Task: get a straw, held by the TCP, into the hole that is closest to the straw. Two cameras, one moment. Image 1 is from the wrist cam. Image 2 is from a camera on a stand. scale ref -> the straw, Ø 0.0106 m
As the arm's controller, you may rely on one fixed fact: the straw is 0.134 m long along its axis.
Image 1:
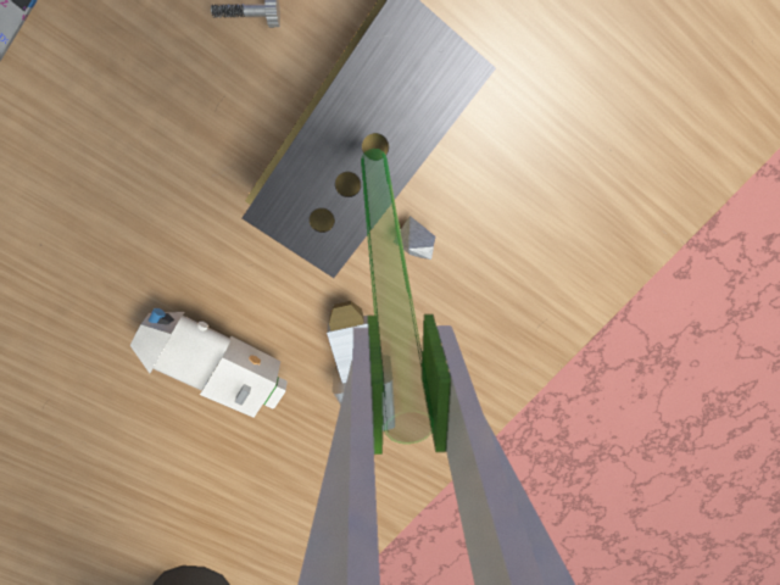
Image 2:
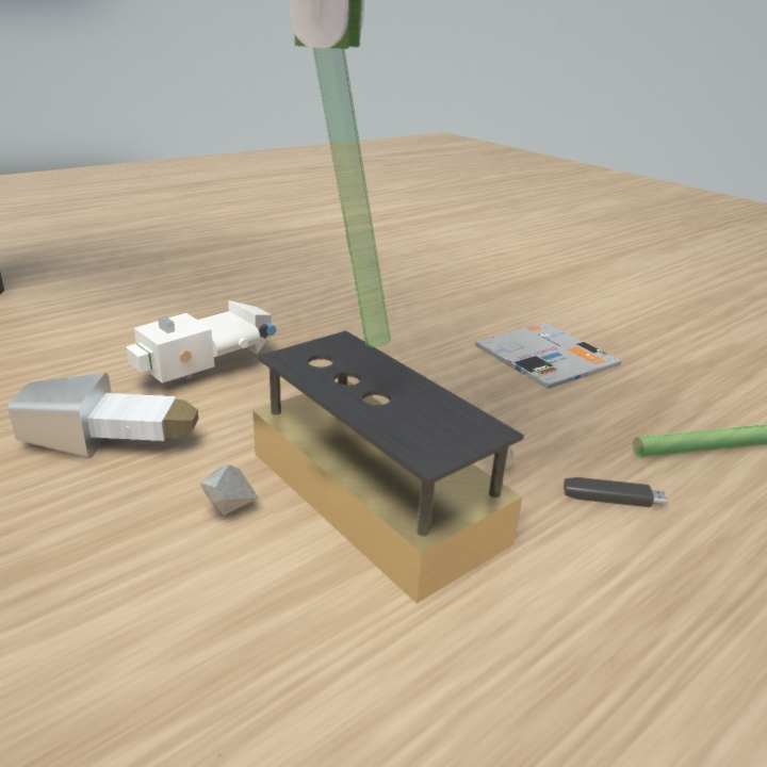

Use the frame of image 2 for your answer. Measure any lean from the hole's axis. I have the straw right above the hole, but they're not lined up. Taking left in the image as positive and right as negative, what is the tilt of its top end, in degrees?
11°
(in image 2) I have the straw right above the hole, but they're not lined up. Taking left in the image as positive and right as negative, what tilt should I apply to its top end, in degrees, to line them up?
-11°
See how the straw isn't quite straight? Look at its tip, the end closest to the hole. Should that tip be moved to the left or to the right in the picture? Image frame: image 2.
Left
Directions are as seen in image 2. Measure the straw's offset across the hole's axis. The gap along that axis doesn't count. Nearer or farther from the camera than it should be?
farther
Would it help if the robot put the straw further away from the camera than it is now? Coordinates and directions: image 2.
No
